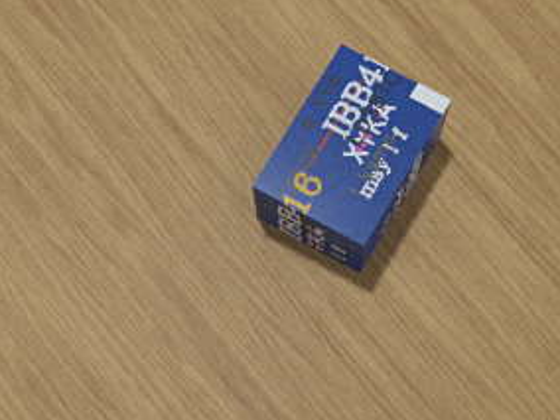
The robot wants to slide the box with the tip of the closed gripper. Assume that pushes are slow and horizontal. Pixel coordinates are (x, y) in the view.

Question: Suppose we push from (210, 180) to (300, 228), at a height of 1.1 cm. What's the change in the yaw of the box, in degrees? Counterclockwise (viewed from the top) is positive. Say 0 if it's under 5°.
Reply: 41
